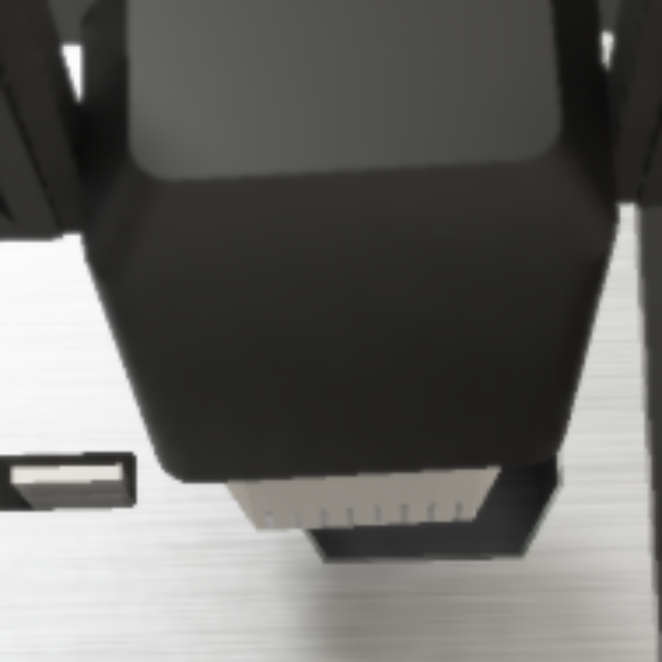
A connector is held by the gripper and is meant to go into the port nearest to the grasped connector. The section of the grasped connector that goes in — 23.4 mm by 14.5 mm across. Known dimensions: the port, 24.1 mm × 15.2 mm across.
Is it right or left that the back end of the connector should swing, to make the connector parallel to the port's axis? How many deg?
1° right
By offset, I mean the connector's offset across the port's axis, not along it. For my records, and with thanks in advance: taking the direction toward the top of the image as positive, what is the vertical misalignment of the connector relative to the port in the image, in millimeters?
-1.9 mm
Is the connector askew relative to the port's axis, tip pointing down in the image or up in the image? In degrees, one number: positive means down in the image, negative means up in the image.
+8
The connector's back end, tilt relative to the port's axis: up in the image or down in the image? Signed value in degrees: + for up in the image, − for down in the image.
+8
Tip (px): (360, 438)
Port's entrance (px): (420, 470)
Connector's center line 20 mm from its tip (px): (353, 308)
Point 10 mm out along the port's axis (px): (425, 438)
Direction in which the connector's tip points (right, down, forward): [0.02, 0.23, 0.97]
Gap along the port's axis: 16.8 mm
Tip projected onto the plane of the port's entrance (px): (359, 492)
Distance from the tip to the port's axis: 5.7 mm
